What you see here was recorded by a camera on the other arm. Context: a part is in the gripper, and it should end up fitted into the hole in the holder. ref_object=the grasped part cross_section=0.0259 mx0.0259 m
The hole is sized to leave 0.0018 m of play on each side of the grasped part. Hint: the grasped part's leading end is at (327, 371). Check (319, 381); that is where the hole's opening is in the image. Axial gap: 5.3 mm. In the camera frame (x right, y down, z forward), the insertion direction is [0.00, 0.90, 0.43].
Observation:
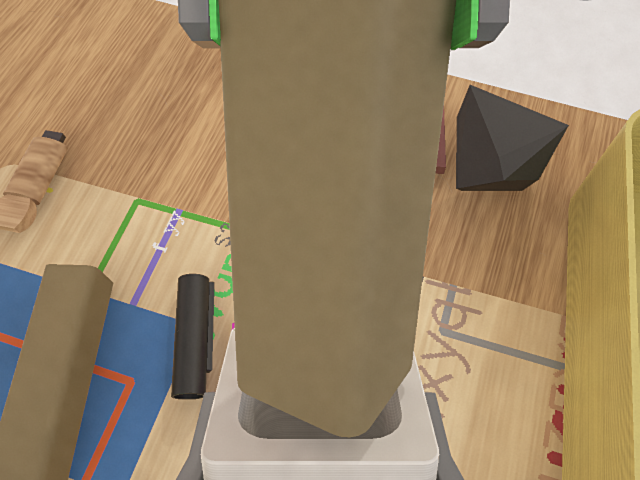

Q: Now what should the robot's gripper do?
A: Twist the part 30.8° counterclockwise, as seen from its tail end. Move the part 0.0013 m left and 0.0035 m away from the camera. Then push it straight in.
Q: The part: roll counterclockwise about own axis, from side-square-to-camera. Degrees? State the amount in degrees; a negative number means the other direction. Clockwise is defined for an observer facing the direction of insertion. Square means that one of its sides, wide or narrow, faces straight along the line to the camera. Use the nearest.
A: -28.7
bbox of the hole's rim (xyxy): [233, 336, 406, 438]
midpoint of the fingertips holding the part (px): (342, 44)
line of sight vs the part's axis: 51.1°
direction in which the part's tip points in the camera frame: [-0.03, 0.90, 0.43]
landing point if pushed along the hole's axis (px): (326, 393)
